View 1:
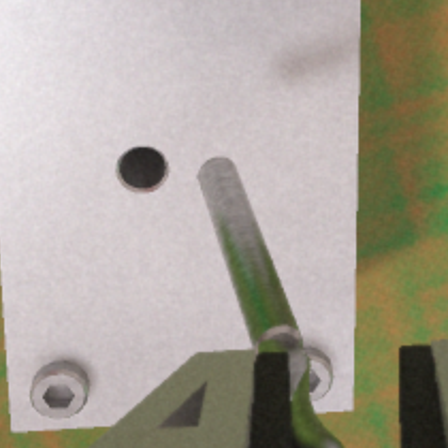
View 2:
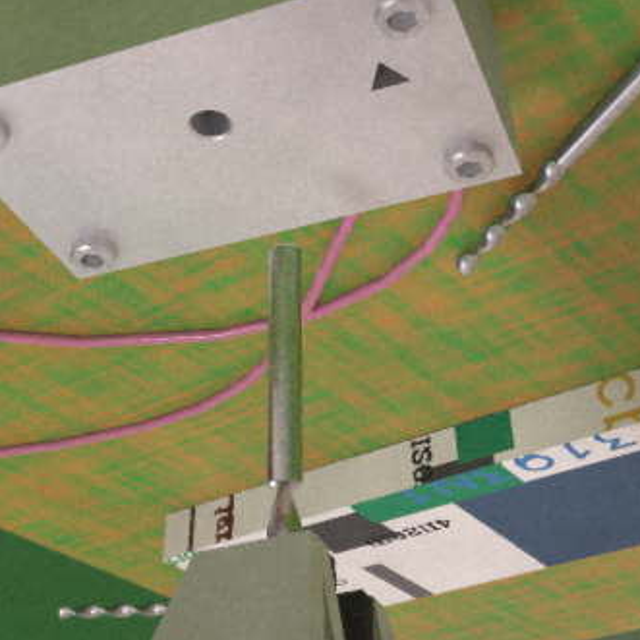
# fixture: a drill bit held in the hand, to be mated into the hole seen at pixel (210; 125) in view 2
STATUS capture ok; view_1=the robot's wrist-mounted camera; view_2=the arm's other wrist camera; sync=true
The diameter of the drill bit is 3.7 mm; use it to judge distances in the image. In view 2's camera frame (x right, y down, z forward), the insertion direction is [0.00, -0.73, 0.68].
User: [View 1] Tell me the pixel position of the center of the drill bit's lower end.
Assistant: (216, 172)

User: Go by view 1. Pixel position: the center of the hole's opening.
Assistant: (142, 169)

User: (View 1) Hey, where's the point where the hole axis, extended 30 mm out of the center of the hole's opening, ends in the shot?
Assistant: (116, 338)

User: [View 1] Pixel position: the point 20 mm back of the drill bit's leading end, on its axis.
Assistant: (262, 300)

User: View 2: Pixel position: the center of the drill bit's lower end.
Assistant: (285, 248)

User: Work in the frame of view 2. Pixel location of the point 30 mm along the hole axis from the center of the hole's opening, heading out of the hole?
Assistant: (193, 350)

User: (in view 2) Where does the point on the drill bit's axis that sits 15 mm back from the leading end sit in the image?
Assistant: (285, 379)

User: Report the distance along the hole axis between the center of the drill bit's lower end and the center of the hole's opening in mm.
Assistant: 14.1 mm

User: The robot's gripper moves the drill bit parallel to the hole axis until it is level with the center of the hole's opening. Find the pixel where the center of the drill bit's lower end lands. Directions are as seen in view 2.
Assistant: (286, 152)

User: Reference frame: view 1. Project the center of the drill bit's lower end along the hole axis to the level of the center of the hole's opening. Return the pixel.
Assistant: (218, 110)

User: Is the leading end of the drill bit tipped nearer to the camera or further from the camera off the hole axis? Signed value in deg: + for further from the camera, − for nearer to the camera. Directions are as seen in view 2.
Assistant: -11

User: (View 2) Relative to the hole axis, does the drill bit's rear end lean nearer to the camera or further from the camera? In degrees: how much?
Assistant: 11 deg further

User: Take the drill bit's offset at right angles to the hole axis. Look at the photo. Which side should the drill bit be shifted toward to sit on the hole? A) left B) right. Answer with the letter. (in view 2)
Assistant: A

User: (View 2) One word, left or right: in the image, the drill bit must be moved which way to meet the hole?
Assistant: left

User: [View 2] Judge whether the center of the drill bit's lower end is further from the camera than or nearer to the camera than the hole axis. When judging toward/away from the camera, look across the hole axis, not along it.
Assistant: Further

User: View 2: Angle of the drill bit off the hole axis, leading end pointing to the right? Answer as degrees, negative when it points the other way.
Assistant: -1

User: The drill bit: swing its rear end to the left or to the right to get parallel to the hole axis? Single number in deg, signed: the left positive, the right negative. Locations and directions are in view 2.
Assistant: 1

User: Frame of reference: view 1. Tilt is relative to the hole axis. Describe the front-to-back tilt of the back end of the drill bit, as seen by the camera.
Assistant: Leaning away from the camera

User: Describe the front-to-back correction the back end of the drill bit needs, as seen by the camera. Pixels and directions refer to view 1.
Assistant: Leaning toward the camera

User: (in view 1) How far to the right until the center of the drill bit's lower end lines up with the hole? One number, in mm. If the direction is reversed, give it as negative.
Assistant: -7.2
